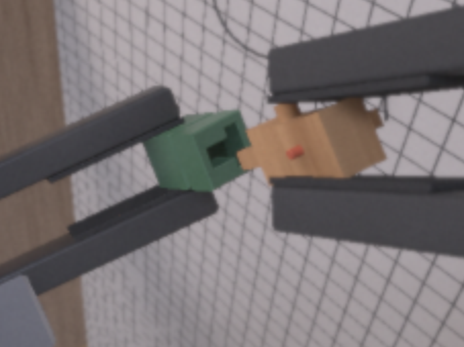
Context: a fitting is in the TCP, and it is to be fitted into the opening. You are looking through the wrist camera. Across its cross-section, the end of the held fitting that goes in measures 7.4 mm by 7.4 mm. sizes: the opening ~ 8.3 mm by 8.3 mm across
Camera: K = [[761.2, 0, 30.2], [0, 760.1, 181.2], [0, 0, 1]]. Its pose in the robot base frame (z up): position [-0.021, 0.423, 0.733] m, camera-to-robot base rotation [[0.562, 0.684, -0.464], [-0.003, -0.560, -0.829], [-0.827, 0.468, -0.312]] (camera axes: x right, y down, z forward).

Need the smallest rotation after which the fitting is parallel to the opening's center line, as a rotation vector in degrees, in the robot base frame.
[-3, 3, -7]

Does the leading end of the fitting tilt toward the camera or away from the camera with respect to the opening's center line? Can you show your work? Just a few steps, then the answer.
If it were straight, the fitting would be seen about 35° from end-on
It's seen about 28° from end-on
Its rear end leans 35 - 28 = 7° toward the camera, so its leading end points away from the camera
Final answer: Away

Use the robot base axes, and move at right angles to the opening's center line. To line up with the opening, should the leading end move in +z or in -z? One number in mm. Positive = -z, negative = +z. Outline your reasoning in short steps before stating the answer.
Move down in the image ≈ -0.8 mm, along [0.68, -0.59, 0.44]
Move away from the camera ≈ 1.5 mm, along [0.37, -0.25, -0.90]
z: -0.8 × 0.44 + 1.5 × -0.9 = -1.7 mm
Final answer: +1.7

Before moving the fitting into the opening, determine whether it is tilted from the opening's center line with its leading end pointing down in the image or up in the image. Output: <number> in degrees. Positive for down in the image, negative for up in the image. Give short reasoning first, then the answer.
Leading end at (255, 153)
20 mm back along its center line: (317, 142)
If it were straight, that would be at (330, 152)
The difference has a component of 10.9 px up in the image
At about 6.3 px/mm, that's 10.9 / 6.3 = 1.7 mm
Its rear end leans asin(1.7 / 20) = 5° that way, so its leading end points down in the image
Final answer: +5

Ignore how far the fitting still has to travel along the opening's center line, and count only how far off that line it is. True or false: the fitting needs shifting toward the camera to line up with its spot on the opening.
False

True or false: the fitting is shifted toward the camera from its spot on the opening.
True

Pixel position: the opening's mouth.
(227, 150)

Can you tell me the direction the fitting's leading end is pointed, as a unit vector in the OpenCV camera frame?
[-0.20, 0.06, 0.98]

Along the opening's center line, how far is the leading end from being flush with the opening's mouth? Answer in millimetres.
11.7 mm

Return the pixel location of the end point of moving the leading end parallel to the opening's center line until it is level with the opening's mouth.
(220, 154)
